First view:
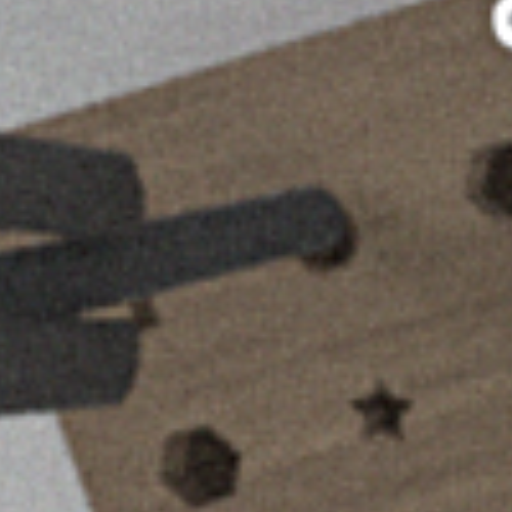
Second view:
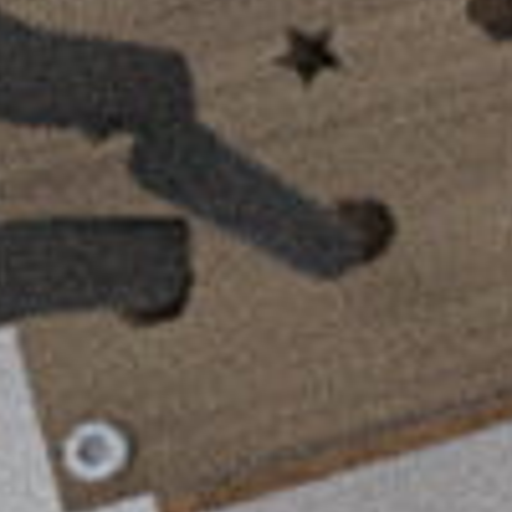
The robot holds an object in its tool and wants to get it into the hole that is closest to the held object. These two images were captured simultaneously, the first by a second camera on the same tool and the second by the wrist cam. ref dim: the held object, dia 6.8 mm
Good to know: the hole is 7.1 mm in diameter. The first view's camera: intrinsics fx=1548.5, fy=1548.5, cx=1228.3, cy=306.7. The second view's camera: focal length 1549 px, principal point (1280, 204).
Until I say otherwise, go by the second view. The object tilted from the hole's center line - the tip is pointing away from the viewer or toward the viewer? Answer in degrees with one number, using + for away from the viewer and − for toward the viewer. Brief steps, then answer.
Tip at (326, 249)
30 mm back along its center line: (212, 180)
If it were straight, that would be at (164, 227)
The difference has a component of 33.2 px toward the viewer
At about 12.66 px/mm, that's 33.2 / 12.66 = 2.6 mm
Its back end leans asin(2.6 / 30) = 5° that way, so its tip points away from the viewer
Answer: 5
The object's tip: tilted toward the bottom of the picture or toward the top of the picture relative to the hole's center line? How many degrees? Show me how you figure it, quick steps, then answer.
Tip at (326, 249)
30 mm back along its center line: (212, 180)
If it were straight, that would be at (164, 227)
The difference has a component of 53.7 px toward the top of the picture
At about 11.81 px/mm, that's 53.7 / 11.81 = 4.5 mm
Its back end leans asin(4.5 / 30) = 9° that way, so its tip points toward the bottom of the picture
Answer: 9° down
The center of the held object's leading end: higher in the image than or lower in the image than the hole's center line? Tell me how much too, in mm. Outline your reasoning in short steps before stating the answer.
Tip at (326, 249), hole at (358, 229)
Gap along the axis ≈ 3.0 mm
Pushed straight in, it lands at (339, 251)
Its miss has a component of 25.3 px toward the bottom of the picture
Scale that way ≈ 9.5 px/mm
Offset = 25.3 / 9.5 = 2.7 mm
Answer: 2.7 mm lower
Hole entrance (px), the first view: (320, 237)
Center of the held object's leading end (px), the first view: (318, 216)
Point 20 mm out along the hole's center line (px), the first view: (194, 247)
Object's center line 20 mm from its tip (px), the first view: (169, 252)
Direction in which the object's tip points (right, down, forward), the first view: [0.12, -0.22, 0.97]
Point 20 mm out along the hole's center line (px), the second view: (264, 212)
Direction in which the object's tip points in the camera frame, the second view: [-0.25, 0.23, 0.94]
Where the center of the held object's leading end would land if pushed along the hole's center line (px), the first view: (335, 215)
